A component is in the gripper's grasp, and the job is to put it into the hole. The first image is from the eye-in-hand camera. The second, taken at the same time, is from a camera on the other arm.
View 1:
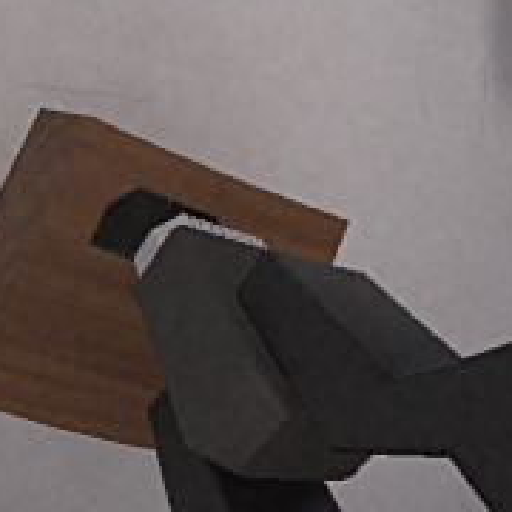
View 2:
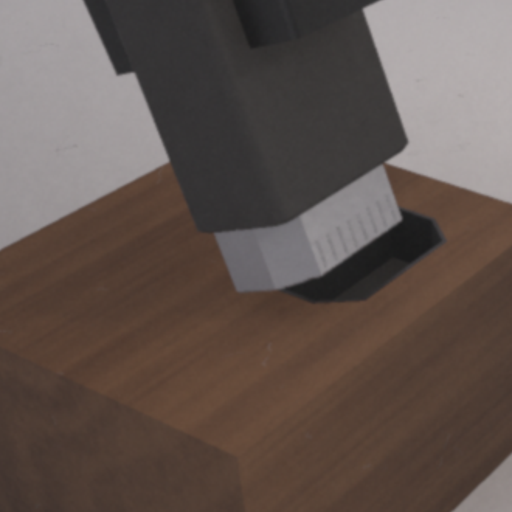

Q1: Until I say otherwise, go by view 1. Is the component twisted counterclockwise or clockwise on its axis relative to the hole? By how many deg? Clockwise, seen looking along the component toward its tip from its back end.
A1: counterclockwise, 2.7 deg
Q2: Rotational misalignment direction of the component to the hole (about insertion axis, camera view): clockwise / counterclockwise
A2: counterclockwise
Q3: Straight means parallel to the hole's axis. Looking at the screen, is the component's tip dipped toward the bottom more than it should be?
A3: No
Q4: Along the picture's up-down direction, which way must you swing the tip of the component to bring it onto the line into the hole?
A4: Downward
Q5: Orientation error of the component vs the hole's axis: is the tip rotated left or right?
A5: right
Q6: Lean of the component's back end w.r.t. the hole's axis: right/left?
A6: left
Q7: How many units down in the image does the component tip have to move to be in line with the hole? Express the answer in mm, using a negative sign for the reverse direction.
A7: -3
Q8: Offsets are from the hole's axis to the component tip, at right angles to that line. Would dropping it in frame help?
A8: No
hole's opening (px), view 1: (165, 234)
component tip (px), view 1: (205, 251)
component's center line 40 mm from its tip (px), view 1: (296, 409)
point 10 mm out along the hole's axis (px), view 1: (191, 246)
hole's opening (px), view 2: (368, 256)
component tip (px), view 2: (331, 250)
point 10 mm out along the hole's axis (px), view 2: (363, 186)
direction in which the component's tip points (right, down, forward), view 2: [0.28, 0.92, 0.28]
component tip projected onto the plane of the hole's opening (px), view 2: (333, 278)
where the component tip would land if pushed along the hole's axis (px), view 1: (194, 246)
